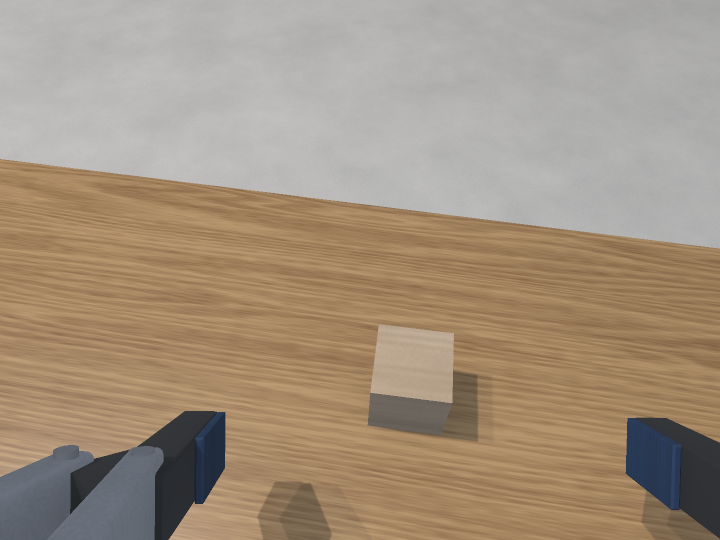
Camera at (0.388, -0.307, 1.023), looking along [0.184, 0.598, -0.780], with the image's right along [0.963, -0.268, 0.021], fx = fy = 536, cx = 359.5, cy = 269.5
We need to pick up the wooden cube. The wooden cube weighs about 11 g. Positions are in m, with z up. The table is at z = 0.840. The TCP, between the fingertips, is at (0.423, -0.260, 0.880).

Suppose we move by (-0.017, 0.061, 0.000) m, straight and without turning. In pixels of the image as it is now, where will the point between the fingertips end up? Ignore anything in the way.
(318, 283)

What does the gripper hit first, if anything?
Nothing
